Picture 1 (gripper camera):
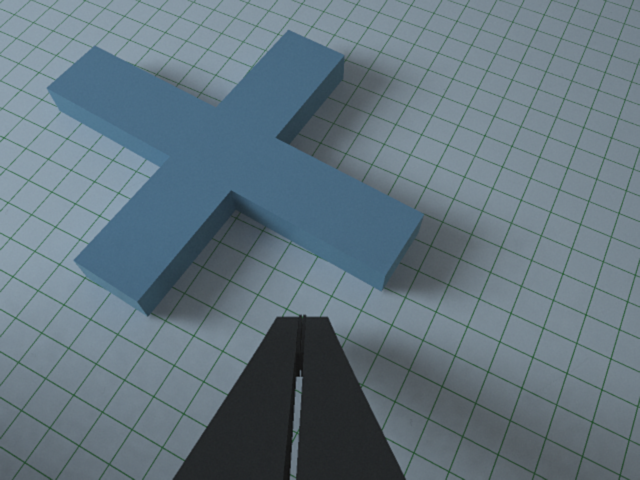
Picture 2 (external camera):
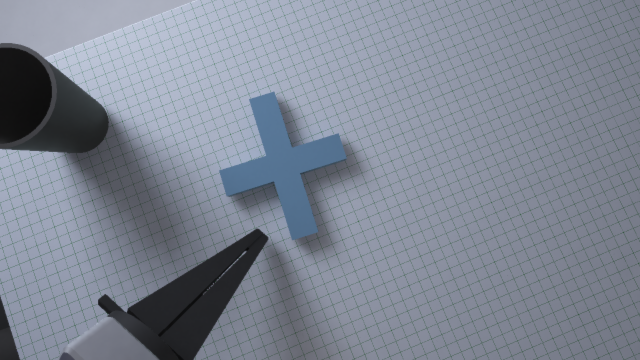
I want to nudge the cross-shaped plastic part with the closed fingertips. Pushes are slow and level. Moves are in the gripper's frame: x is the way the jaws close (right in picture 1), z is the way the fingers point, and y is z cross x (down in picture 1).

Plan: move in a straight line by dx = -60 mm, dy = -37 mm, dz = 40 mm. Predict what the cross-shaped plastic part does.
It slides, and turns clockwise by about 35° (seen from above).
